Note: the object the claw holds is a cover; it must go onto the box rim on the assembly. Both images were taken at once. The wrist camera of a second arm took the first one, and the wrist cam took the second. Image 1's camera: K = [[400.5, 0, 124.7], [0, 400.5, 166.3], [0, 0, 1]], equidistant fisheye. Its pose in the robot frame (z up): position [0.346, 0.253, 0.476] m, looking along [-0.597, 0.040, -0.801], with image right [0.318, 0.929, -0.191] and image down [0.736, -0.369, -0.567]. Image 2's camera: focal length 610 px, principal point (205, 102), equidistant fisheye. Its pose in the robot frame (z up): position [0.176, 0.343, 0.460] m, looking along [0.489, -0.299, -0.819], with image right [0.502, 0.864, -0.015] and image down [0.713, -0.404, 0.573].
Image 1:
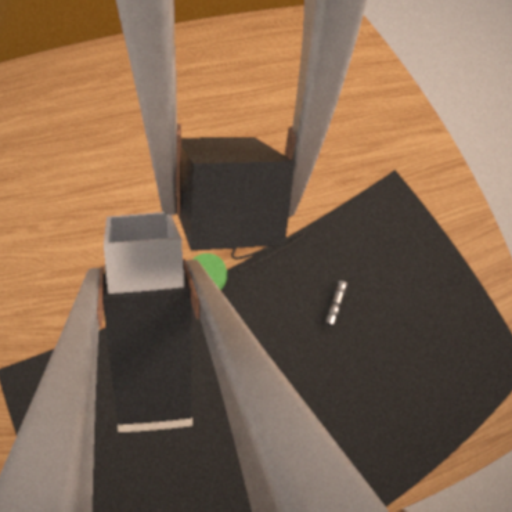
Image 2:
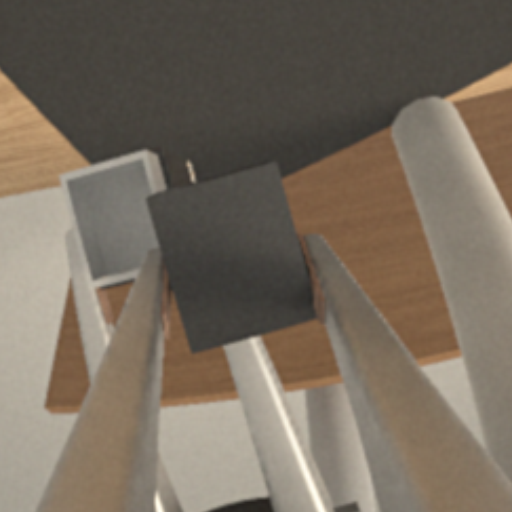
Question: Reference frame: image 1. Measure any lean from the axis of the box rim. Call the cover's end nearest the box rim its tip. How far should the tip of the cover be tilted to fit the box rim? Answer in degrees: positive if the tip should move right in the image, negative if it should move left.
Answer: +4°
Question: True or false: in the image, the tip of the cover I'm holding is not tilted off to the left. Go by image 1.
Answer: False
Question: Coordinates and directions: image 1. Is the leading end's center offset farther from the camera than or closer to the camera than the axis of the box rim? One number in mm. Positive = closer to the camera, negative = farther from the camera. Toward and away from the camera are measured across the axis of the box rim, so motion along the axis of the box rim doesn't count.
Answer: 11.0
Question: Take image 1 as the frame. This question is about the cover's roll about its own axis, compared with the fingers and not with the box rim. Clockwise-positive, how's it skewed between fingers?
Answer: -11°
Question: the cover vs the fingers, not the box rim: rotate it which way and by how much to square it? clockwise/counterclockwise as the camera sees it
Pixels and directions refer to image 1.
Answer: clockwise, 11°
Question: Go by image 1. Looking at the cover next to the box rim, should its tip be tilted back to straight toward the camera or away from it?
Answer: Its tip should be tilted back toward the camera.
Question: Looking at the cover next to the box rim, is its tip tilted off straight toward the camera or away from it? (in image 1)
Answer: Its tip is tilted off away from the camera.
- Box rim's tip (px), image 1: (140, 226)
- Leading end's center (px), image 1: (224, 224)
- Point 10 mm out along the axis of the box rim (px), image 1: (138, 202)
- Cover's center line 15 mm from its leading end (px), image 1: (227, 184)
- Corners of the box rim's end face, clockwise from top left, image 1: (106, 216), (169, 211), (181, 238), (103, 245)
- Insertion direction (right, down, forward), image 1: [0.08, 0.98, 0.17]
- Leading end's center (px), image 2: (230, 244)
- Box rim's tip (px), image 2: (117, 220)
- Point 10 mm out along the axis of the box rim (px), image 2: (108, 221)
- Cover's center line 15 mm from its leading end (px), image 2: (232, 252)
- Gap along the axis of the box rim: 2.8 mm
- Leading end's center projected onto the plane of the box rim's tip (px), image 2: (230, 243)
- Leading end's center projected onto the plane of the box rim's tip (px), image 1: (224, 232)
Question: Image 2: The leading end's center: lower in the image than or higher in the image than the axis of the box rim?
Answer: Lower
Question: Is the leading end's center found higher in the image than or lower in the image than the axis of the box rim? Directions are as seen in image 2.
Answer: Lower
